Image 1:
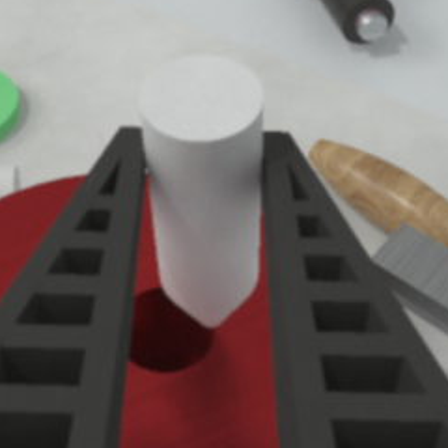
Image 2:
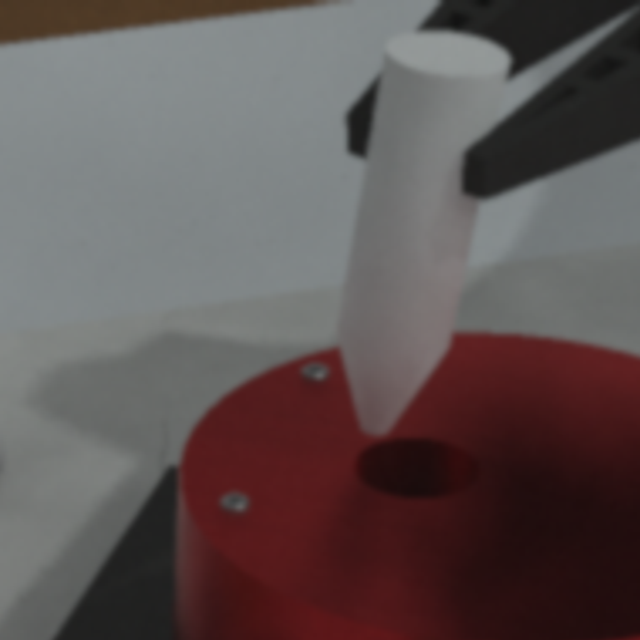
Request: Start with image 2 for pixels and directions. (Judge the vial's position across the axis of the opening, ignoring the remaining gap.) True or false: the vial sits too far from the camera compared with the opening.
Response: True
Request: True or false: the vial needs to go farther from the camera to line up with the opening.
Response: False
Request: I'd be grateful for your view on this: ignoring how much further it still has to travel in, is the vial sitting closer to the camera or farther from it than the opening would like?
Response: farther
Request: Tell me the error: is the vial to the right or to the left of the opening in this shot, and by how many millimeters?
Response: To the left, 7.5 millimeters
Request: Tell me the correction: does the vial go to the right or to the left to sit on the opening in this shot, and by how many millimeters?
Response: To the right, 7.5 millimeters
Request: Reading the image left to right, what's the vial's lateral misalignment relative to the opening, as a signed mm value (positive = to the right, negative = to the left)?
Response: -7.5 mm
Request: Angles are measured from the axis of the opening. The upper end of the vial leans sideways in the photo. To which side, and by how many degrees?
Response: Right, 5°
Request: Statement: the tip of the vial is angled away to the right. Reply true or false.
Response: false
